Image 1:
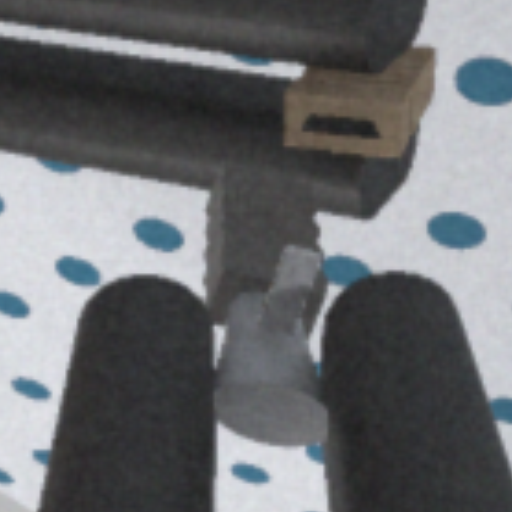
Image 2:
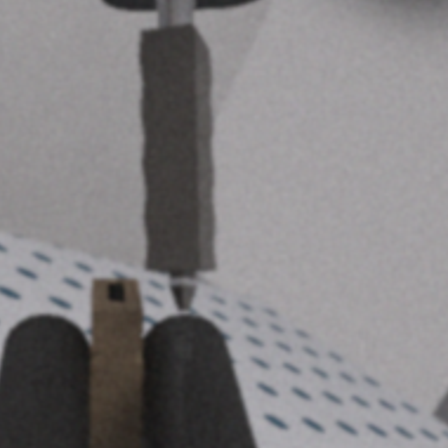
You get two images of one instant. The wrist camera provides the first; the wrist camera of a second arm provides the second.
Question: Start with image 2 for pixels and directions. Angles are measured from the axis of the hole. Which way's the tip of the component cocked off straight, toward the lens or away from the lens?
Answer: Toward

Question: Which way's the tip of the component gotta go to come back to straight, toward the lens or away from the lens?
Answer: Away

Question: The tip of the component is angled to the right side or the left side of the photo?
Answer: It is angled to the right side.

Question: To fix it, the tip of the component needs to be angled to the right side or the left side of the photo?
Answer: It needs to be angled to the left side.

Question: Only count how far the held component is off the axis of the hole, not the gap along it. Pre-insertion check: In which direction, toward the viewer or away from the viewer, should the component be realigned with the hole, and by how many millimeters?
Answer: Away from the viewer, 9.7 mm

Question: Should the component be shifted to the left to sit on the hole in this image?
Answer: Yes

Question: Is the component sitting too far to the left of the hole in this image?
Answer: No
